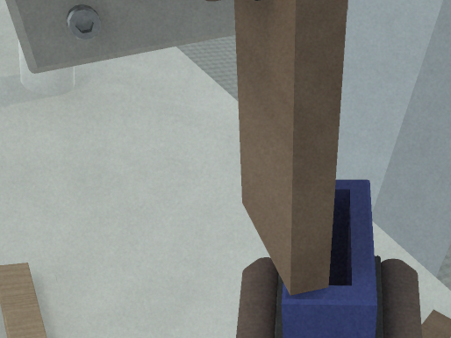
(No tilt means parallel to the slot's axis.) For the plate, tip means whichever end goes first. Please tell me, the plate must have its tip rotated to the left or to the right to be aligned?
To the right.

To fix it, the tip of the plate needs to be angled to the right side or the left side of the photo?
It needs to be angled to the right side.

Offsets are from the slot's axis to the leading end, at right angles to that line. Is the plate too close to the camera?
Yes.

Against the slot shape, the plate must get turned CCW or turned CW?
CW

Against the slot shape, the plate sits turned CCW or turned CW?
CCW

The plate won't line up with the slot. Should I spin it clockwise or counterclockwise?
Spin it 21.9° clockwise.

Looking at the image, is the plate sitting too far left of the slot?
Yes

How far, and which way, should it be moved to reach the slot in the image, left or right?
5.8 mm right

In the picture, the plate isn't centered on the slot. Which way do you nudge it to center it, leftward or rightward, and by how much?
Rightward, 5.8 mm
